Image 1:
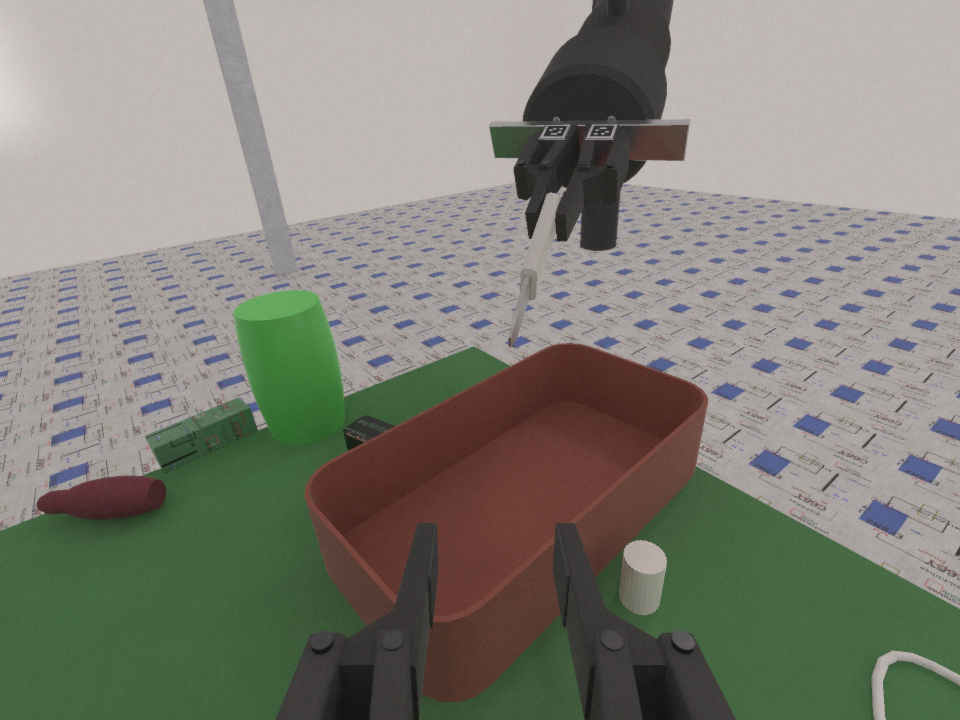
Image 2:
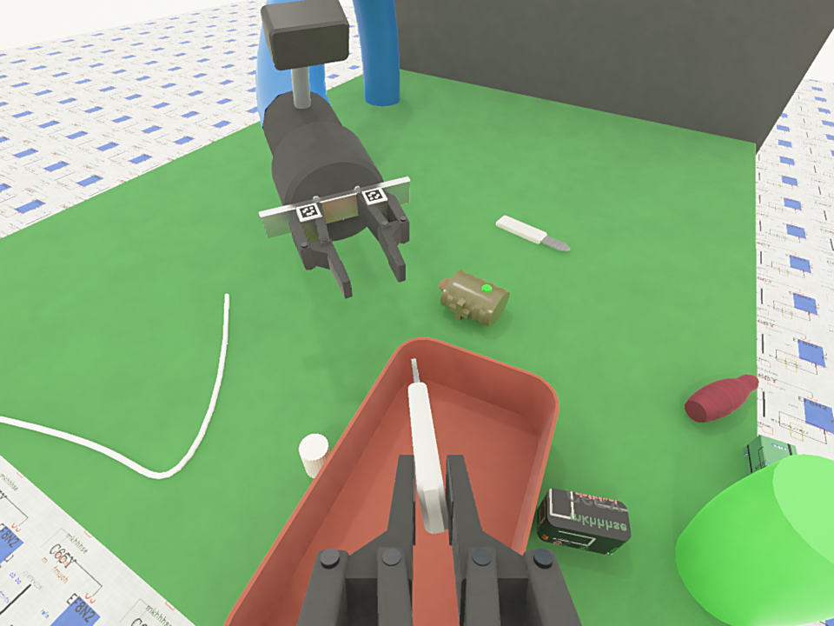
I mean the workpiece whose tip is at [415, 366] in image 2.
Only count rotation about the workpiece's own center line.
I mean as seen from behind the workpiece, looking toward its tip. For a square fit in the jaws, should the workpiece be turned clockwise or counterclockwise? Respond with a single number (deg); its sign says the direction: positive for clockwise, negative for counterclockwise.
9

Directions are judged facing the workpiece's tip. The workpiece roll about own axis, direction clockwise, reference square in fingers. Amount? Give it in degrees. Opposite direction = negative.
9

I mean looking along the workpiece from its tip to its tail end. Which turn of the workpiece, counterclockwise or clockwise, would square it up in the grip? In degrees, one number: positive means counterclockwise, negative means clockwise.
9

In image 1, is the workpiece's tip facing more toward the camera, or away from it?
toward

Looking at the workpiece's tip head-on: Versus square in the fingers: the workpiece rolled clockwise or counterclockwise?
clockwise
